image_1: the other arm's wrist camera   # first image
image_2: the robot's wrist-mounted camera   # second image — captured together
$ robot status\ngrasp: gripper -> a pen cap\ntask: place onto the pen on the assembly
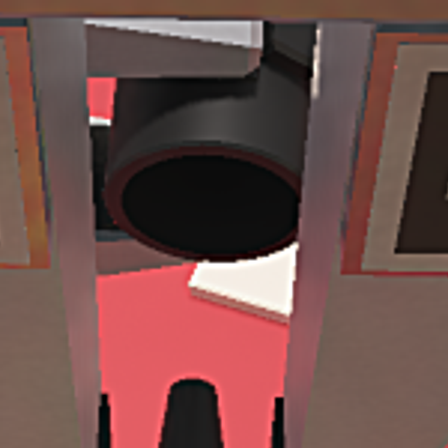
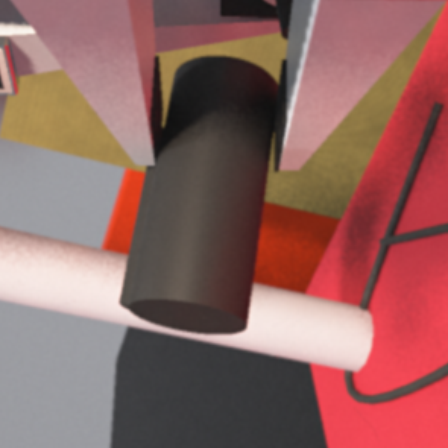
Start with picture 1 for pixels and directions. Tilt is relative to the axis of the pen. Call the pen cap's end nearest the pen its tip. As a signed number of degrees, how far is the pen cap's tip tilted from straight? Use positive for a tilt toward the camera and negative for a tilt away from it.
-7°
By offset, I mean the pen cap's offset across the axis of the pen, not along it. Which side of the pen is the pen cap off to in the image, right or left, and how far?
Right, 1.2 mm
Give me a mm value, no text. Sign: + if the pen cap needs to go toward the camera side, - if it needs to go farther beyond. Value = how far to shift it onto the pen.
-11.6
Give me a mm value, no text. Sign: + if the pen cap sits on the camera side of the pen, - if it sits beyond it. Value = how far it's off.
11.6
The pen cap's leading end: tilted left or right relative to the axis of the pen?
Left
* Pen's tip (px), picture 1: [192, 391]
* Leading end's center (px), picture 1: [211, 207]
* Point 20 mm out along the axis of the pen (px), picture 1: [197, 209]
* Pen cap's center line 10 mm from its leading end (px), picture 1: [219, 107]
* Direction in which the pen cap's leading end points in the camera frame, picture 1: [-0.08, 0.95, -0.30]
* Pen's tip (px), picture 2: [293, 33]
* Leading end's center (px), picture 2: [226, 83]
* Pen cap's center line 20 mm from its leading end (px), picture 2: [209, 188]
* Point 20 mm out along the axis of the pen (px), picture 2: [294, 130]
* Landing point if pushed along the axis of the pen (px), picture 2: [227, 32]
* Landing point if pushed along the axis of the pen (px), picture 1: [208, 314]
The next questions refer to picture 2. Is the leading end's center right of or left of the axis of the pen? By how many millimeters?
11.6 mm left
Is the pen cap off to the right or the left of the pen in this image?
The left
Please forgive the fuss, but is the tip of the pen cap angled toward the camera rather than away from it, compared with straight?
Yes
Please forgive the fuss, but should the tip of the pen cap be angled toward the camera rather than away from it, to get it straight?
No
